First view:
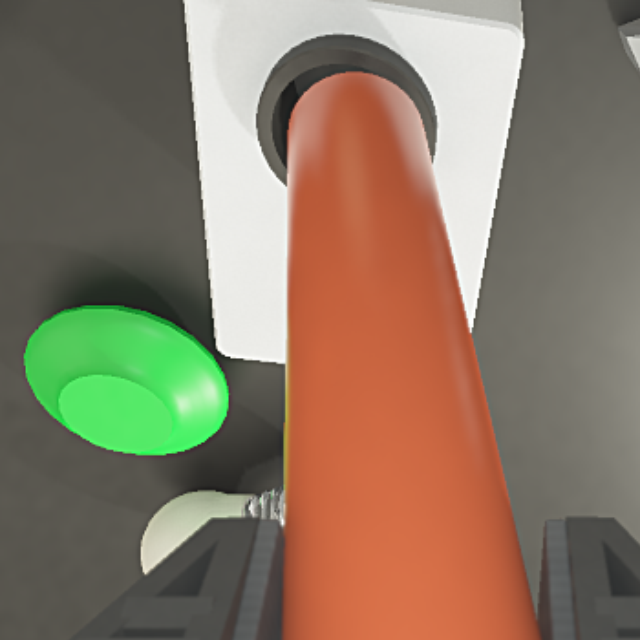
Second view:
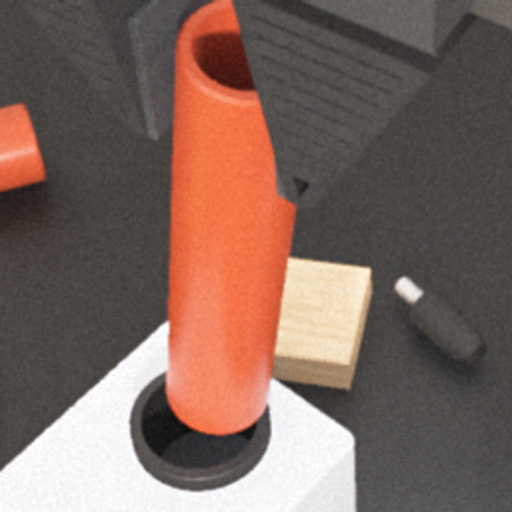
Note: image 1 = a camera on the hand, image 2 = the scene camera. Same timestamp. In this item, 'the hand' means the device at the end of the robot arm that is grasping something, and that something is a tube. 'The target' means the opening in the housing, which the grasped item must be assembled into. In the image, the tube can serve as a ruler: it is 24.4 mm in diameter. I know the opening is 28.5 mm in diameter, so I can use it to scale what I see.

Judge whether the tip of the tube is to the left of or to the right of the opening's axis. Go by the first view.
Right
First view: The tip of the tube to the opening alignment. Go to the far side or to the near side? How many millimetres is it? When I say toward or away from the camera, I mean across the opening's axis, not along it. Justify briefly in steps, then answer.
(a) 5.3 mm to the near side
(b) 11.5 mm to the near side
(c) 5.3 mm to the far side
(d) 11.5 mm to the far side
The first view: leading end at (357, 140), opening at (346, 138)
The second view: leading end at (218, 388), opening at (199, 418)
Let g be the gap along the axis, d the offset away from the first view's camera, and s the offset to the right in the first view
s ≈ 1.9 mm
In the first view it looks -0.2 mm out along the axis: 0.47 g + 0.88 d - 0.01 s = -0.2
In the second view it looks 6.2 mm out along the axis: 0.56 g - 0.41 d - 0.72 s = 6.2
Solving: g = 9.6 mm, d = -5.3 mm
Answer: c
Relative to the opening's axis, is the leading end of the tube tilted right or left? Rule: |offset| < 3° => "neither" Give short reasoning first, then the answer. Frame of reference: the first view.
Leading end at (357, 140)
50 mm back along its center line: (375, 305)
If it were straight, that would be at (321, 311)
The difference has a component of 51.0 px right
At about 7.24 px/mm, that's 51.0 / 7.24 = 7.0 mm
Its rear end leans asin(7.0 / 50) = 8° that way, so its leading end points left
Answer: Left
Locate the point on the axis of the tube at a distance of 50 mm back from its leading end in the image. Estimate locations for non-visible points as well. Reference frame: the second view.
(228, 268)
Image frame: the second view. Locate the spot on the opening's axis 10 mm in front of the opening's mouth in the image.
(194, 395)
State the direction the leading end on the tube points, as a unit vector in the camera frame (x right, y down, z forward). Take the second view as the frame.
[-0.12, 0.46, 0.88]
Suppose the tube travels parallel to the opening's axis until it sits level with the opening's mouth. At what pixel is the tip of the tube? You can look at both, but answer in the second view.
(221, 411)
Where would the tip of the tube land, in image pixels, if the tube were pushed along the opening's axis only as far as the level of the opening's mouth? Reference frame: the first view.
(362, 115)
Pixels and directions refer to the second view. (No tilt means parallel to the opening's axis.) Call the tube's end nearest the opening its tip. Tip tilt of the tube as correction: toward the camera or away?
As correction, the tip should be tilted 5° toward the camera.
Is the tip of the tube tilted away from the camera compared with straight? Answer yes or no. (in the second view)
yes
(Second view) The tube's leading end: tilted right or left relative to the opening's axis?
Left
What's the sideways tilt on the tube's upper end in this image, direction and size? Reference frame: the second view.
Right, 7°
